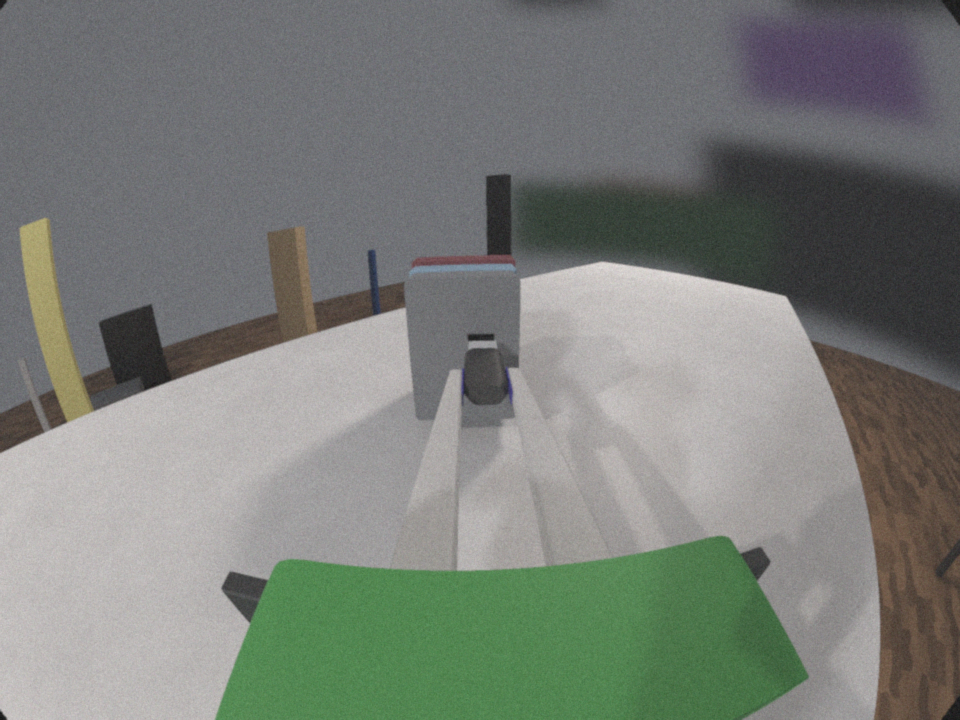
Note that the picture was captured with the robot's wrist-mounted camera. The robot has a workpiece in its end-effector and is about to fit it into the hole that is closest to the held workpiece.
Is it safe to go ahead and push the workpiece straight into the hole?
Yes. It's lined up and straight, so guide it straight in.
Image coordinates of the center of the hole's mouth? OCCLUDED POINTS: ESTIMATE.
(481, 342)
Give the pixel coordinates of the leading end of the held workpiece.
(482, 348)
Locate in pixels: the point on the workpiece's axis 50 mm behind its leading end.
(486, 389)
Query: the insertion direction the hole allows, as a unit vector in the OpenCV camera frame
[-0.01, -0.38, 0.92]
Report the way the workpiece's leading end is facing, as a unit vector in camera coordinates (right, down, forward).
[-0.01, -0.39, 0.92]
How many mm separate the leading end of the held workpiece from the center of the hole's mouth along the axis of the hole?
11.1 mm
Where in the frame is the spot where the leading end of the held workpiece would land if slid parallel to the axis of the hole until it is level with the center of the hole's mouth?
(481, 342)
